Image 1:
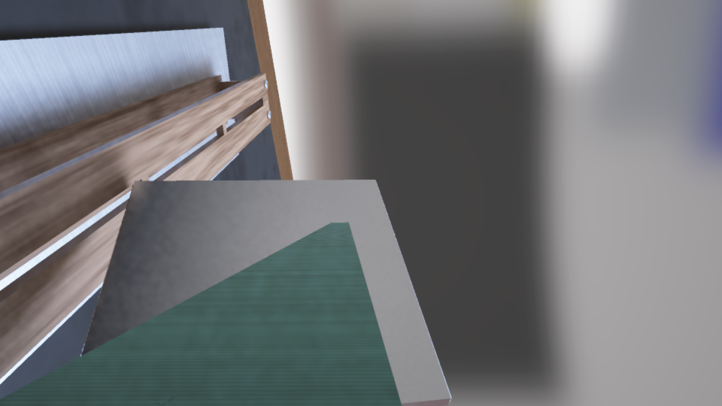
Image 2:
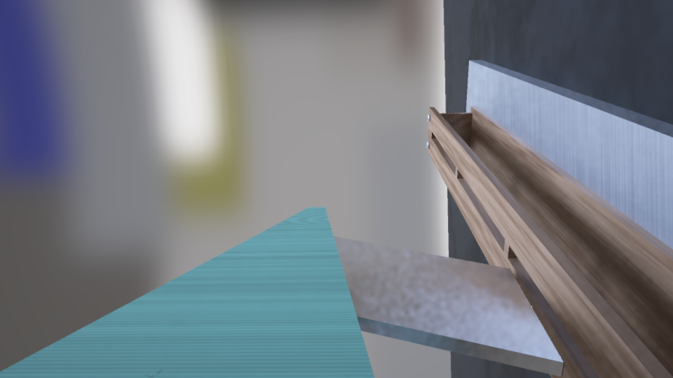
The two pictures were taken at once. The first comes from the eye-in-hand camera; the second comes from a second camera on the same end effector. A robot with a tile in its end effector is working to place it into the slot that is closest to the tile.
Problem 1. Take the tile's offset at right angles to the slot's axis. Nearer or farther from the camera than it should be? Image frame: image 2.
nearer

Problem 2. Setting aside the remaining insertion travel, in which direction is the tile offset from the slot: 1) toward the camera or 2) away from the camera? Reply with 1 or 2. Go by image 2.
1

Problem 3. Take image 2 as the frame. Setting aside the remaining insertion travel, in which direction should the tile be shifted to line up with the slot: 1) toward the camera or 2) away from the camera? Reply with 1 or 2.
2

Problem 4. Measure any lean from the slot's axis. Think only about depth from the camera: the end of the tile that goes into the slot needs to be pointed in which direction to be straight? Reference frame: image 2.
Away from the camera

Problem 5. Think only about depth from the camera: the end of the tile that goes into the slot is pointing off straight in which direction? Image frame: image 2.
Toward the camera

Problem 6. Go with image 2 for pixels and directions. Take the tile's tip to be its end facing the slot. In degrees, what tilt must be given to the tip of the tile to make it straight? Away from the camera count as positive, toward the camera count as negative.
+8°

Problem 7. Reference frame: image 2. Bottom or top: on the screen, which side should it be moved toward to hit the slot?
bottom

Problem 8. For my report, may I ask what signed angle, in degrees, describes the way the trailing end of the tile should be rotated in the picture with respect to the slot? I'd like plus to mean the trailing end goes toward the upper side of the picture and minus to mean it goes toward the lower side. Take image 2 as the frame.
-13°
